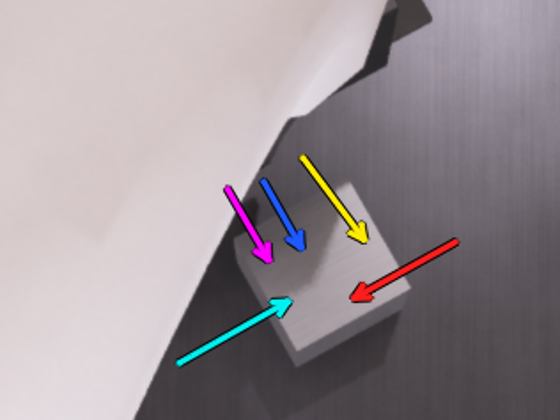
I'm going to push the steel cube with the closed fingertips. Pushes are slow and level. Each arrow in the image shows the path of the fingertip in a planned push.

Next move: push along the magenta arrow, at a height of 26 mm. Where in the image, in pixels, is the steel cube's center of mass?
(320, 275)

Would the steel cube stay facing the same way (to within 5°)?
No
